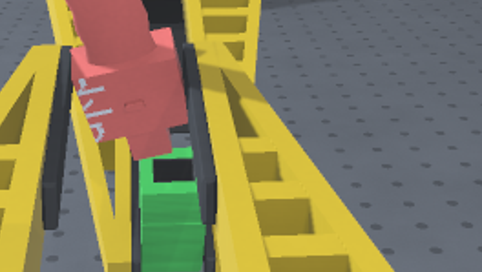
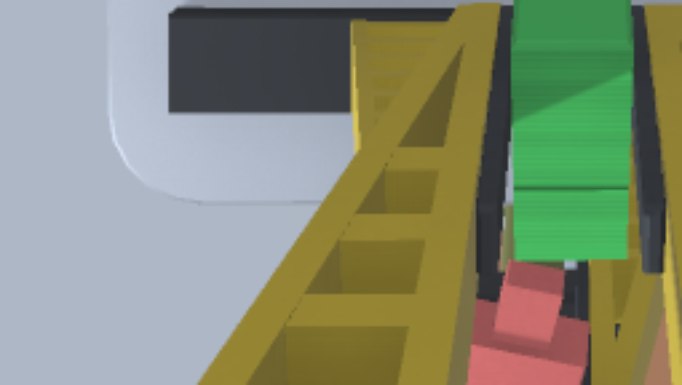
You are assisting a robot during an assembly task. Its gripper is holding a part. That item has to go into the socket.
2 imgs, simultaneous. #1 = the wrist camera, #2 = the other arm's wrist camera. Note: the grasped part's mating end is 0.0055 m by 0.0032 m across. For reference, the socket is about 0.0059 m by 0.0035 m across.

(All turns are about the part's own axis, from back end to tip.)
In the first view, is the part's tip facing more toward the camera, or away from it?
away
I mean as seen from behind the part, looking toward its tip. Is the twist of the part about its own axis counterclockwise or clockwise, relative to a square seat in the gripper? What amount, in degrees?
4° counterclockwise
